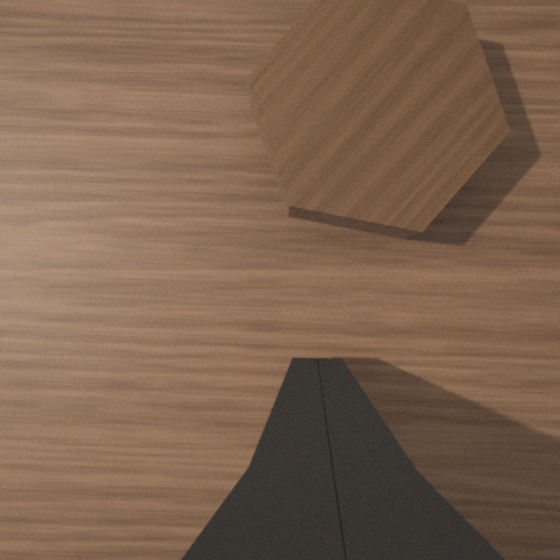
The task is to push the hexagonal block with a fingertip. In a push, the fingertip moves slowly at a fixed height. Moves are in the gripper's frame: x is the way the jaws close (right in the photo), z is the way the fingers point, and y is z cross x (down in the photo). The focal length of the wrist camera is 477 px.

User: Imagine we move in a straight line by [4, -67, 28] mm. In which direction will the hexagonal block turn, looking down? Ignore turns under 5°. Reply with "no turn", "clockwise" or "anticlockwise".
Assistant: clockwise

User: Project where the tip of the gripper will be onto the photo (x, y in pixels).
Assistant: [337, 94]

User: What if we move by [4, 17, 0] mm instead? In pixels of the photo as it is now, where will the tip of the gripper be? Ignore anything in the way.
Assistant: [329, 426]

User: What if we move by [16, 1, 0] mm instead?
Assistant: [378, 377]

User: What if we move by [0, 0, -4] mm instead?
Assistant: [317, 383]

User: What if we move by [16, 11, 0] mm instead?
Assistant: [372, 408]
